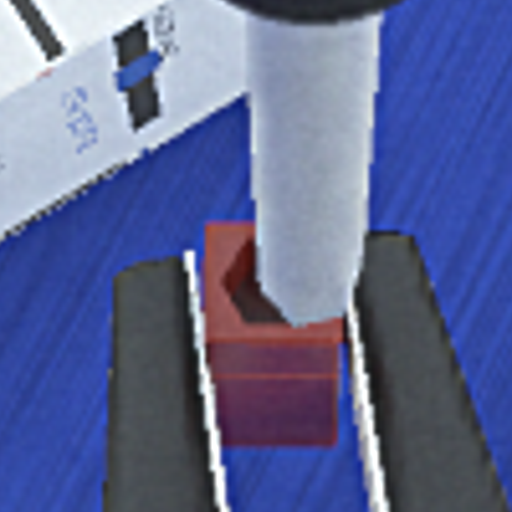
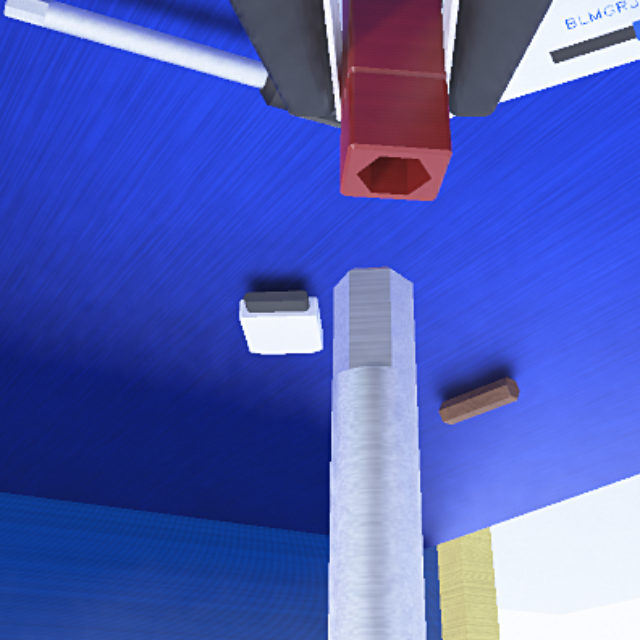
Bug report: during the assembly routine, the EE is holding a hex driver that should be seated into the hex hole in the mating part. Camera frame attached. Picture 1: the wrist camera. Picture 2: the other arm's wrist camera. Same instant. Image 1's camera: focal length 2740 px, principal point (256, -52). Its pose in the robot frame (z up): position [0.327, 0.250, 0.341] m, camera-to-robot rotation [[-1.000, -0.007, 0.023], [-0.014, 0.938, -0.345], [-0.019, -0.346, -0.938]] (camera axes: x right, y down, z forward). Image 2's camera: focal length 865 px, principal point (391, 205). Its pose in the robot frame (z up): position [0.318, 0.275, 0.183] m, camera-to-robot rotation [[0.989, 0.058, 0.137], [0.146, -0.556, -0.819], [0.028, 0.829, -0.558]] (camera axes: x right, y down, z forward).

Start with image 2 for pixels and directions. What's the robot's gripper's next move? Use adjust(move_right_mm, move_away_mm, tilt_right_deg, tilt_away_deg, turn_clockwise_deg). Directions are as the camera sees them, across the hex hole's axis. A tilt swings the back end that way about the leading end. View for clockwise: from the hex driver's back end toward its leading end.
adjust(2.4, 4.5, 0, 0, 13)
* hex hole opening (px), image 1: (272, 281)
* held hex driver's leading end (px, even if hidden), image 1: (310, 280)
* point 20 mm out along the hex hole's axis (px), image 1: (269, 206)
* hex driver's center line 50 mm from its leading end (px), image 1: (312, 44)
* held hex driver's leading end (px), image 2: (373, 281)
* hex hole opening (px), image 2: (394, 176)
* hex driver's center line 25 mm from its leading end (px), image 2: (376, 560)
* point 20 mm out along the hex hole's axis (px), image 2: (399, 348)
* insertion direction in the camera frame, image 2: [-0.02, -0.85, 0.52]
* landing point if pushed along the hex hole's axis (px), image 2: (371, 153)
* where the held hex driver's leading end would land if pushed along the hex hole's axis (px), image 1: (309, 331)

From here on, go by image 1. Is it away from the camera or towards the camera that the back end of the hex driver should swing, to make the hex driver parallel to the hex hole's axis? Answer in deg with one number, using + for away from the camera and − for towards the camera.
0
